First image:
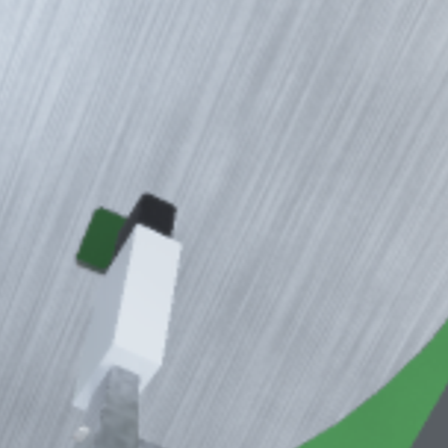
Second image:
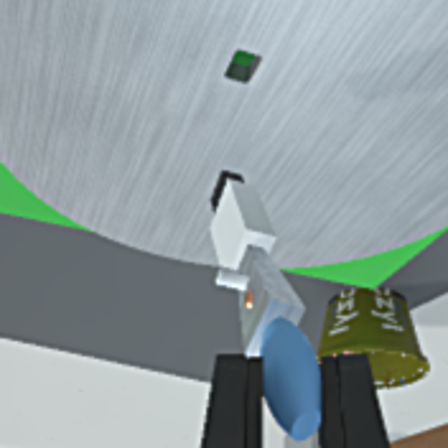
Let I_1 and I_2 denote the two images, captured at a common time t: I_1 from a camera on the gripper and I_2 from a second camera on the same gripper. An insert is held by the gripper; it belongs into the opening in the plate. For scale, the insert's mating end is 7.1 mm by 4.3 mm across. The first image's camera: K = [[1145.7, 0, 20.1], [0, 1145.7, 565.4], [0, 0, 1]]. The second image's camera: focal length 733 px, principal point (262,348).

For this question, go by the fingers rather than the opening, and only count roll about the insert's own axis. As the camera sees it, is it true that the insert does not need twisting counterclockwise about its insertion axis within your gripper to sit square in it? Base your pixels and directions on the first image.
No

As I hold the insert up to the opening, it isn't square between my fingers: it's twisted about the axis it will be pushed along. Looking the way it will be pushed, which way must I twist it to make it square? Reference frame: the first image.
Counterclockwise

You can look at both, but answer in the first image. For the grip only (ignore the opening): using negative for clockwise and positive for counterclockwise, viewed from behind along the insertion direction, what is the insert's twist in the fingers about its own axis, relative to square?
-22°

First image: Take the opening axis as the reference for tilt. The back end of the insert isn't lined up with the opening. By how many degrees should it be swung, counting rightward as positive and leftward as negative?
+12°

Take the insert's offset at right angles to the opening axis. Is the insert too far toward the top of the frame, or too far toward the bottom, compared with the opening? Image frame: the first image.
Too far toward the top

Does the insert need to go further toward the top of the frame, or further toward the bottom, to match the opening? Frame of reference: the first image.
Further toward the bottom

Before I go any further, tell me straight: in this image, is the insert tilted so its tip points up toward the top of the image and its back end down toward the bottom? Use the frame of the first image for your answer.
Yes

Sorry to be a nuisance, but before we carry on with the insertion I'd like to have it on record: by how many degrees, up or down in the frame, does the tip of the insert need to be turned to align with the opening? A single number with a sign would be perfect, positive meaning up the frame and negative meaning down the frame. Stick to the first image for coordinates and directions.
-29°

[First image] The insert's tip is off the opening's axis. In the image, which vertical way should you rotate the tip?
Down

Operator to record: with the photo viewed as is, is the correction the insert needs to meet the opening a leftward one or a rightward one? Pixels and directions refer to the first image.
Leftward
